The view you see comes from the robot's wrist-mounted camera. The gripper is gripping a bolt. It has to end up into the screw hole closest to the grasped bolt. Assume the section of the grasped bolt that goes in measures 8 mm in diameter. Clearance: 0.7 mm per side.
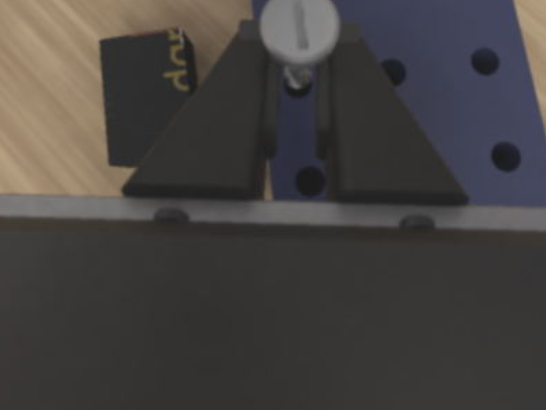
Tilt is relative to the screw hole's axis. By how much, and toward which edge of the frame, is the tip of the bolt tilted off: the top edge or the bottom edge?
2° toward the top edge
